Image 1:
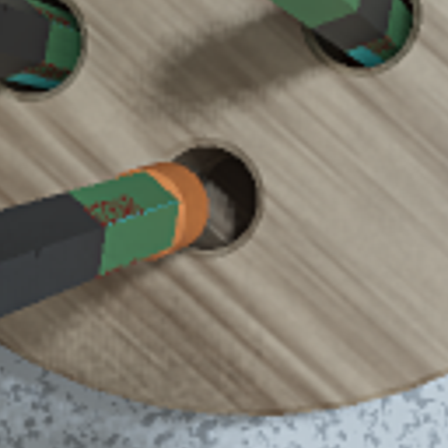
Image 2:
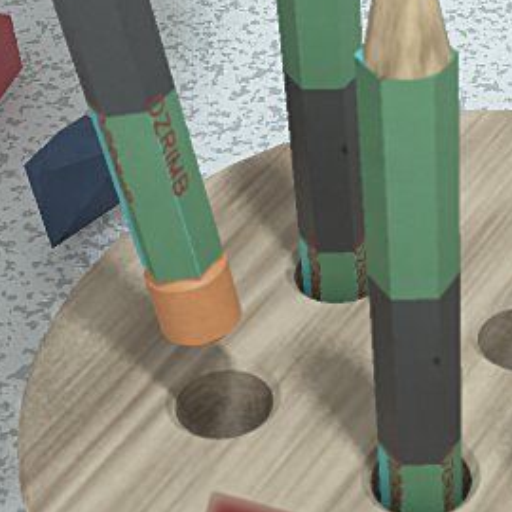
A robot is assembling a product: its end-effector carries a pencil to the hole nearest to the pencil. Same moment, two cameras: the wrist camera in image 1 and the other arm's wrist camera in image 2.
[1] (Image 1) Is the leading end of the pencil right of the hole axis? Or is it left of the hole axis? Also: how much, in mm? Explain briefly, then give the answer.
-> Leading end at (169, 205), hole at (204, 198)
Gap along the axis ≈ 9.0 mm
Pushed straight in, it lands at (190, 206)
Its miss has a component of 14.2 px left
Scale that way ≈ 10.0 px/mm
Offset = 14.2 / 10.0 = 1.4 mm
Final answer: 1.4 mm left
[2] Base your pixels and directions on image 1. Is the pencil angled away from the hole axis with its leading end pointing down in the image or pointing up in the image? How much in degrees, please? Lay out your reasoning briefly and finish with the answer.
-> Leading end at (169, 205)
30 mm back along its center line: (45, 247)
If it were straight, that would be at (79, 202)
The difference has a component of 45.6 px down in the image
At about 13.05 px/mm, that's 45.6 / 13.05 = 3.5 mm
Its rear end leans asin(3.5 / 30) = 7° that way, so its leading end points up in the image
Final answer: 7 degrees up
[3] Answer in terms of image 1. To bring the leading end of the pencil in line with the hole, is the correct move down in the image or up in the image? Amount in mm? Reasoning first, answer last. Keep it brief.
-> Leading end at (169, 205), hole at (204, 198)
Gap along the axis ≈ 9.0 mm
Pushed straight in, it lands at (190, 206)
Its miss has a component of 7.9 px down in the image
Scale that way ≈ 10.24 px/mm
Offset = 7.9 / 10.24 = 0.8 mm
Final answer: 0.8 mm up
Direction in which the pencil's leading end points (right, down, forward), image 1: [0.19, -0.13, 0.97]
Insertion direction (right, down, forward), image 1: [0.10, -0.01, 1.00]
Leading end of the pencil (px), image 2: (204, 326)
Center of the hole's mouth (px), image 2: (223, 397)
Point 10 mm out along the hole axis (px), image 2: (212, 327)
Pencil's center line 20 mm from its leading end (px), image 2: (151, 159)
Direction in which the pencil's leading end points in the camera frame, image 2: [0.12, 0.73, 0.67]
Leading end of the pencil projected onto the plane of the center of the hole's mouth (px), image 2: (214, 389)
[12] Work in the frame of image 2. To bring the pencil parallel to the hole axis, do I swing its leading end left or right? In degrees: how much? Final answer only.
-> 7 degrees left
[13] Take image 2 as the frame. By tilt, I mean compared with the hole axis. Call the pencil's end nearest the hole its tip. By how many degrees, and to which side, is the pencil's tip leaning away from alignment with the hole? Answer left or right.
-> 7 degrees, right
